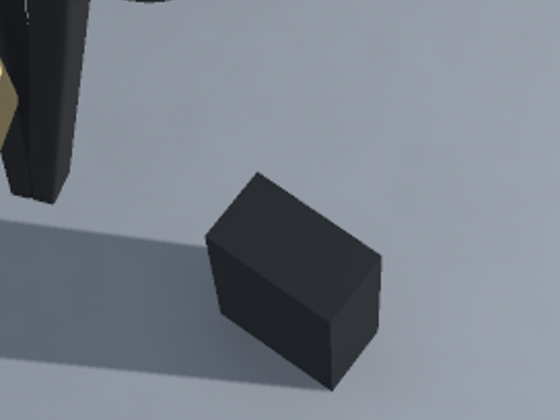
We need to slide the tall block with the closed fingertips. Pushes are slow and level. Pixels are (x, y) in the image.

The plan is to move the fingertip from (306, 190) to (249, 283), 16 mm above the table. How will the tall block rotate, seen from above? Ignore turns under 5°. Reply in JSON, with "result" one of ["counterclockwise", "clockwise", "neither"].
{"result": "counterclockwise"}
